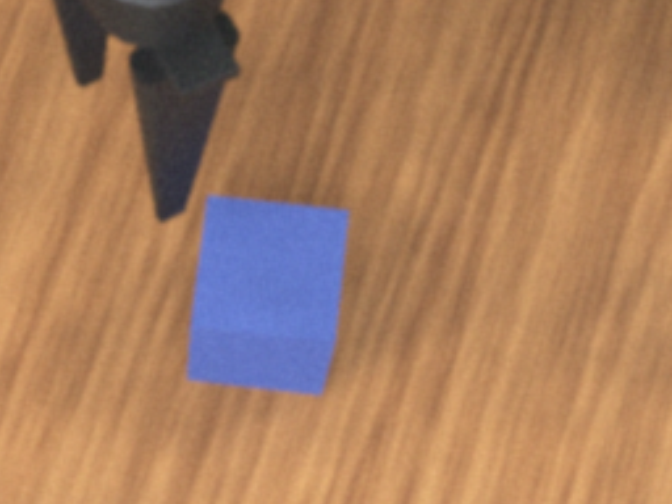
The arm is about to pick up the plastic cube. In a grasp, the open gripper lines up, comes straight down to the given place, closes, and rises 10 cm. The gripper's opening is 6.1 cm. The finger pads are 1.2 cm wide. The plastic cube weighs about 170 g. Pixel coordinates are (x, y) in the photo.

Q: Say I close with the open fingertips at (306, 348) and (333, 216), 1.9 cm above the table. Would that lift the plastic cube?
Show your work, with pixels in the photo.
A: Way in: a finger hits the plastic cube at (303, 310).
Answer: No.
